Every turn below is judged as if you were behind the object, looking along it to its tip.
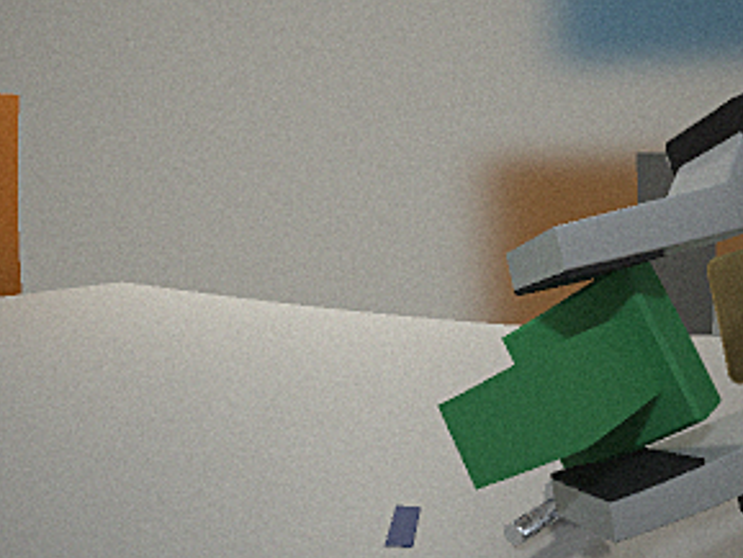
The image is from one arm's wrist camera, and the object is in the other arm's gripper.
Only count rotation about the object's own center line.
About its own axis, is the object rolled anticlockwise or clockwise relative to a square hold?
clockwise
